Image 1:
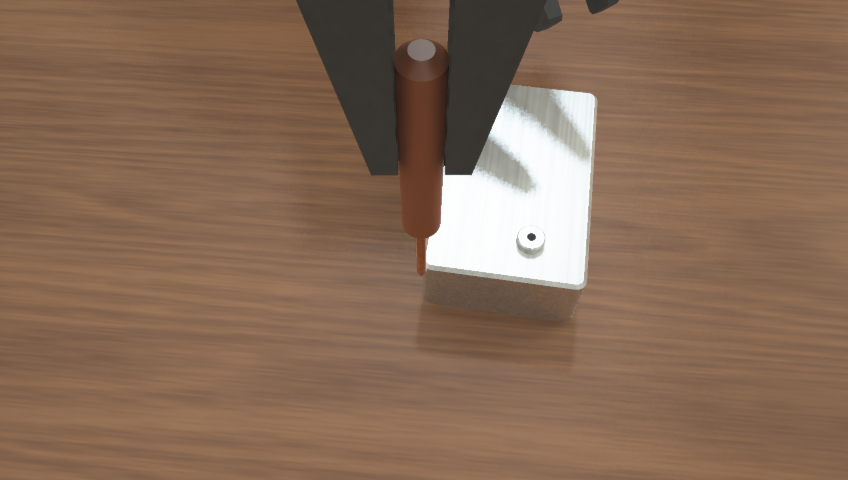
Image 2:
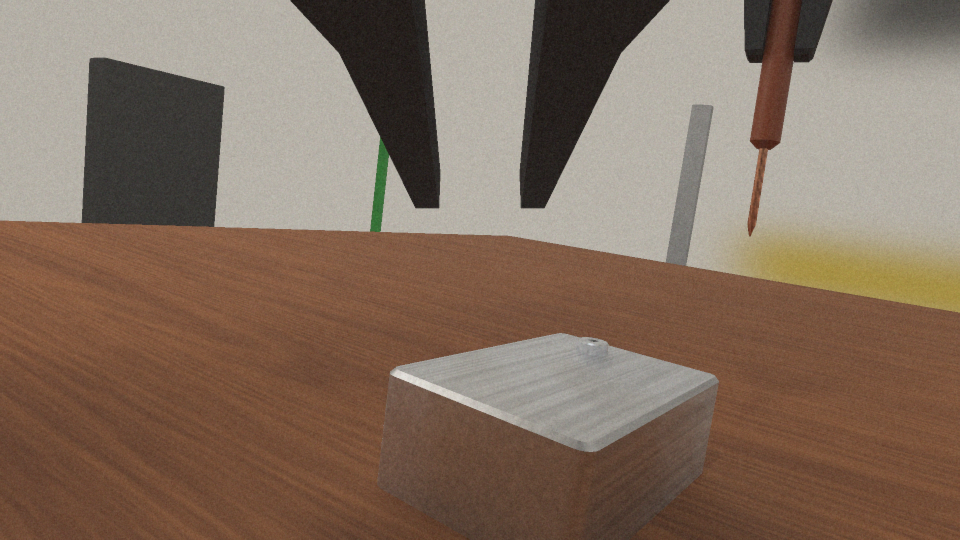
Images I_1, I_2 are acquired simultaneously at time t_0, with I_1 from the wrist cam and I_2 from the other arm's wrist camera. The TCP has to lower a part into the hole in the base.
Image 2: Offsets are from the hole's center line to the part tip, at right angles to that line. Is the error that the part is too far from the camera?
Yes
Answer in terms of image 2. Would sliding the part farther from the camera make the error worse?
Yes
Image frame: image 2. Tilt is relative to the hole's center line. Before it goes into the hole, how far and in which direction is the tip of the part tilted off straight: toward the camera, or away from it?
1.8° toward the camera
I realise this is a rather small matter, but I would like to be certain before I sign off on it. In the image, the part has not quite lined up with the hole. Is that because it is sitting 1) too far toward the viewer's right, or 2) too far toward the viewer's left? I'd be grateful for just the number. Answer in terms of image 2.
1
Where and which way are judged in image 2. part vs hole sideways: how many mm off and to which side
33.8 mm, right
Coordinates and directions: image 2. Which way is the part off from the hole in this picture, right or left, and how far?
Right, 33.8 mm
